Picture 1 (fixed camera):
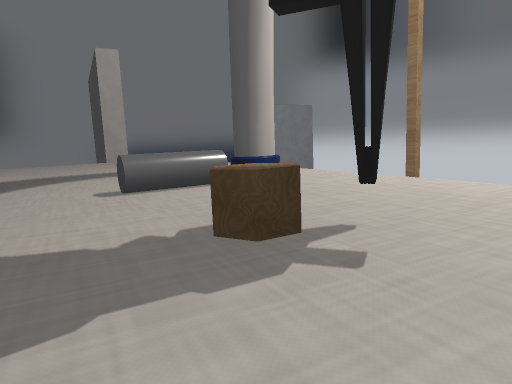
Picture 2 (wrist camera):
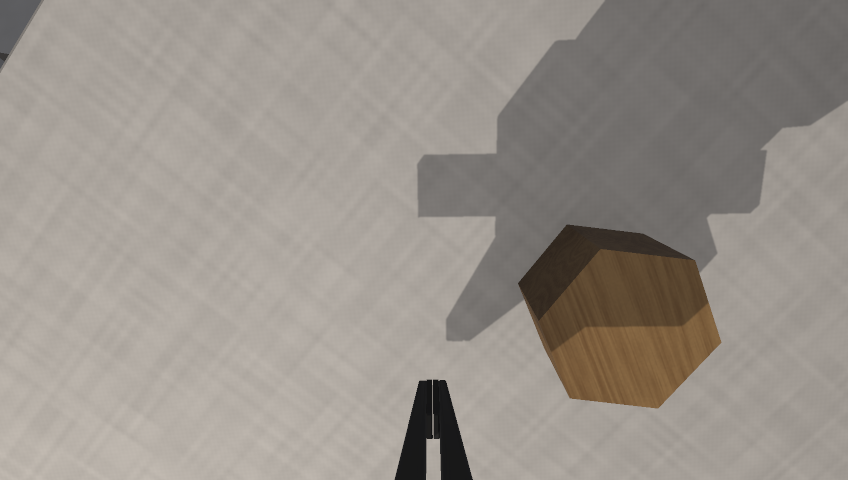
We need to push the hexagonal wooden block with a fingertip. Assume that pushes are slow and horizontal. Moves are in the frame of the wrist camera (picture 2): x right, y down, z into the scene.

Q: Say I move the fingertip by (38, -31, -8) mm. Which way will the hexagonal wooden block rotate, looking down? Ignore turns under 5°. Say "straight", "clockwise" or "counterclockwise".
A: clockwise

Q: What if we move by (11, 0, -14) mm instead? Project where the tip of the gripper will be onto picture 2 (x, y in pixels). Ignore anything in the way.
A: (474, 405)

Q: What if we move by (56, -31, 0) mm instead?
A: (620, 284)
